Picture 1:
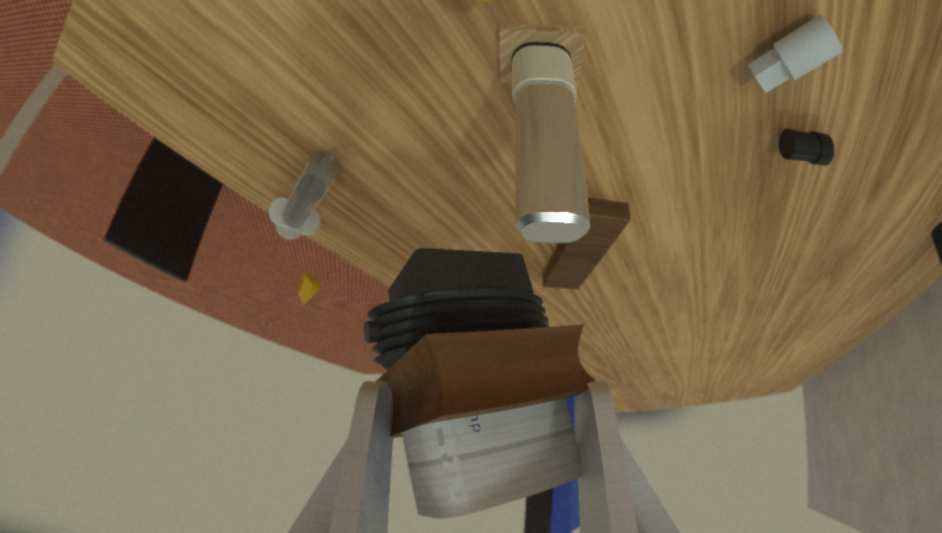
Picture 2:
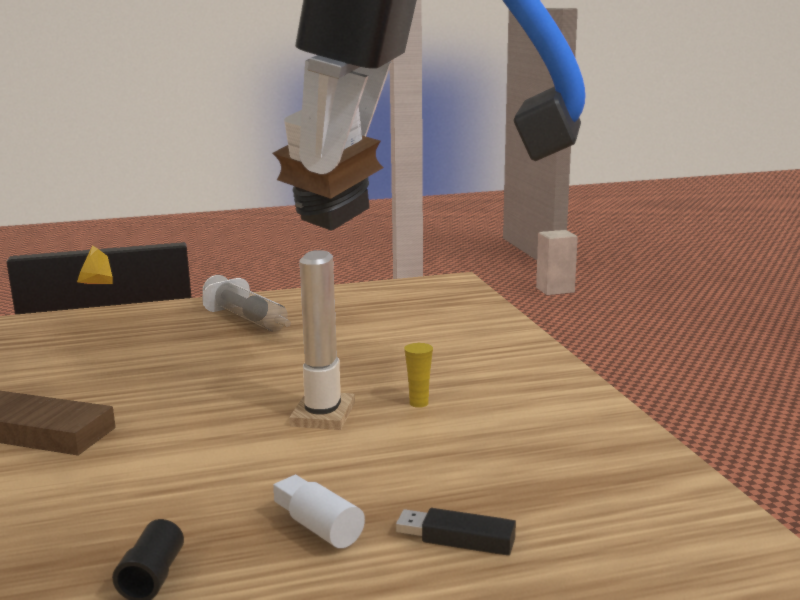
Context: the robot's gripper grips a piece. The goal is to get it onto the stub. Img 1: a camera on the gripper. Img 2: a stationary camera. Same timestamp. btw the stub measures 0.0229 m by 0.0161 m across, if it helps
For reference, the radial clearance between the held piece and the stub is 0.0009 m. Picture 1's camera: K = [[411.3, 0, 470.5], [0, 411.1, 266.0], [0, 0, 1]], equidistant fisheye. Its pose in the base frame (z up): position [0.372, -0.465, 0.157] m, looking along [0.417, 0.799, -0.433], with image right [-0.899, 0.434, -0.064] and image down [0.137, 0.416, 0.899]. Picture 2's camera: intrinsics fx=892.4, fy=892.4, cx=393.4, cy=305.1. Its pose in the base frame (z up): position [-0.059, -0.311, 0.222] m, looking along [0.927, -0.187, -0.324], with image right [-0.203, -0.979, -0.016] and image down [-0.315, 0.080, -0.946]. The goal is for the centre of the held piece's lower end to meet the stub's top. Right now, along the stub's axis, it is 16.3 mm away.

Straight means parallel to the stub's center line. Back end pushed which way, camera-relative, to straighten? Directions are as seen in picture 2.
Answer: Away from the camera.

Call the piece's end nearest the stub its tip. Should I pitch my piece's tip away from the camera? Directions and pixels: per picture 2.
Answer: No.

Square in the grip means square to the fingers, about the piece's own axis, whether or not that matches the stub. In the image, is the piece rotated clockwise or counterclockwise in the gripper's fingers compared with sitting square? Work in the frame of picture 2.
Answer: clockwise

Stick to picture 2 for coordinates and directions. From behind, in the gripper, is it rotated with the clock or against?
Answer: with

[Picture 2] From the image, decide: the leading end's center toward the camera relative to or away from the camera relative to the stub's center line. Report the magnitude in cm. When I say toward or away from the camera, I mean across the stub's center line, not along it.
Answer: away, 2.59 cm

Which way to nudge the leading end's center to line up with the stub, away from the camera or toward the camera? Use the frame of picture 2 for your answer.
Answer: toward

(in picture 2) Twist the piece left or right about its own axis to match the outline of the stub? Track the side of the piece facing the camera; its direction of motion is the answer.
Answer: right
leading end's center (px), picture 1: (454, 272)
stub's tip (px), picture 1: (552, 232)
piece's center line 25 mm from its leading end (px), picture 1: (473, 360)
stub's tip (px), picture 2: (316, 255)
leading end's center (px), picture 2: (335, 213)
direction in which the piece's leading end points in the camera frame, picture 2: [0.08, 0.82, 0.56]
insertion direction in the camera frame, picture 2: [0.02, 0.95, 0.32]
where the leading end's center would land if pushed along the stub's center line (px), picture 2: (336, 241)
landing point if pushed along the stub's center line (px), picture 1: (458, 222)
